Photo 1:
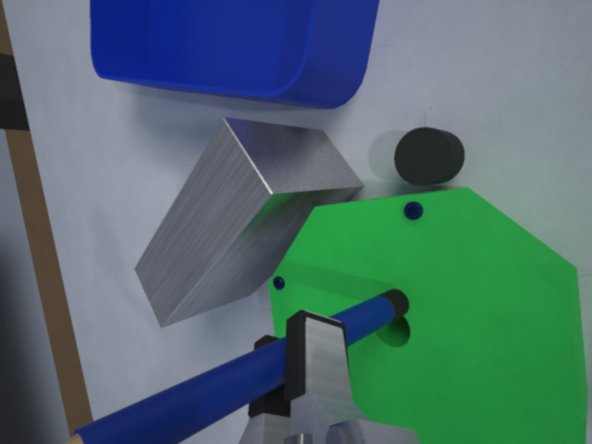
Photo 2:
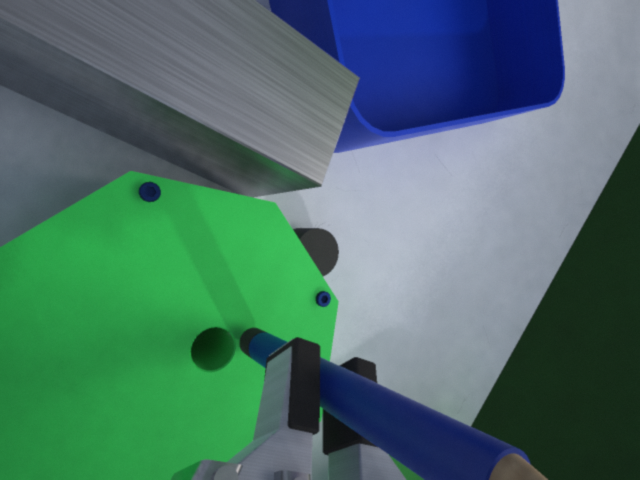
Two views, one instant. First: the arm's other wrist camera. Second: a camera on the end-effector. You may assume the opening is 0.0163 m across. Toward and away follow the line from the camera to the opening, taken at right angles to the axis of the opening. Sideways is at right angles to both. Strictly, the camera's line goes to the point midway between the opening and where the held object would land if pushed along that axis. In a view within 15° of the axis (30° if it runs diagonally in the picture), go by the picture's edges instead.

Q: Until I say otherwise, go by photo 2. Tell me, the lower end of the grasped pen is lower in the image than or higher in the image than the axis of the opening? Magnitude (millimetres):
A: 1.8 mm higher

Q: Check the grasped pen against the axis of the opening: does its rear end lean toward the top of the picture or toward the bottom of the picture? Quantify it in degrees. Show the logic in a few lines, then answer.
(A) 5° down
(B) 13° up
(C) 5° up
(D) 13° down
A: Leading end at (252, 341)
50 mm back along its center line: (312, 375)
If it were straight, that would be at (317, 389)
The difference has a component of 15.0 px toward the top of the picture
At about 3.62 px/mm, that's 15.0 / 3.62 = 4.1 mm
Its rear end leans asin(4.1 / 50) = 5° that way, so its leading end points toward the bottom of the picture
Final answer: C

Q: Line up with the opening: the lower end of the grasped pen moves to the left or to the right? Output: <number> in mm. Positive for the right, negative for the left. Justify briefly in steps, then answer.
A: Leading end at (252, 341), opening at (213, 349)
Gap along the axis ≈ 3.5 mm
Pushed straight in, it lands at (248, 338)
Its miss has a component of 35.8 px to the right
Scale that way ≈ 2.59 px/mm
Offset = 35.8 / 2.59 = 13.8 mm
Final answer: -13.8
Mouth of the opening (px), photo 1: (390, 327)
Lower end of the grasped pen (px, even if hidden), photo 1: (397, 301)
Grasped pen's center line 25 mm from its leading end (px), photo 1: (360, 320)
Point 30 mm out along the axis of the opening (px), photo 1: (351, 357)
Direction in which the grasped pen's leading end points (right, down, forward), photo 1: [0.71, -0.10, 0.70]
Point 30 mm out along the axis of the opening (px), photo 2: (239, 376)
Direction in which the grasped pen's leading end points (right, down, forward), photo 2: [-0.48, 0.04, 0.88]
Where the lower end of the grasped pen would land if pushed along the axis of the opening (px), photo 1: (401, 299)
